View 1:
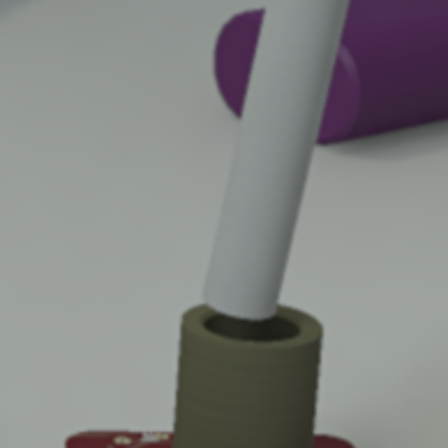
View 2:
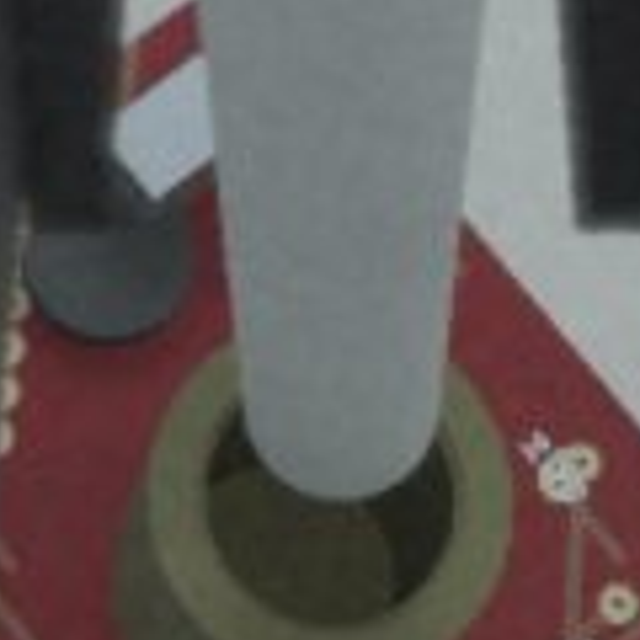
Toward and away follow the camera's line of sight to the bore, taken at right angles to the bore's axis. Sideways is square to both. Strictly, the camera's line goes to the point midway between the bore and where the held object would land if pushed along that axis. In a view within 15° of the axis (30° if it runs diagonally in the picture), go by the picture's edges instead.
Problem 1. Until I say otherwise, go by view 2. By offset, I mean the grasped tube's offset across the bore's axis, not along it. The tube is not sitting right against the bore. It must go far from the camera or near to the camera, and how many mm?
Near to the camera, by 2.5 mm.

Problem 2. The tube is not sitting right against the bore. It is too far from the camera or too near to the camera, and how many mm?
Too far from the camera, by 2.5 mm.

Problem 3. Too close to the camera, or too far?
Too far.

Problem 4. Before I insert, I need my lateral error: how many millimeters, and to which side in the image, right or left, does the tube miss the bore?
1.5 mm, left

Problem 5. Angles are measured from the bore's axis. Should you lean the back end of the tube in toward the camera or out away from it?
away

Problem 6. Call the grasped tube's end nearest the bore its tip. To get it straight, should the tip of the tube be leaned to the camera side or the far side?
Lean it 6° to the camera side.

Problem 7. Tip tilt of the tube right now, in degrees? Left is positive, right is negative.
-6°
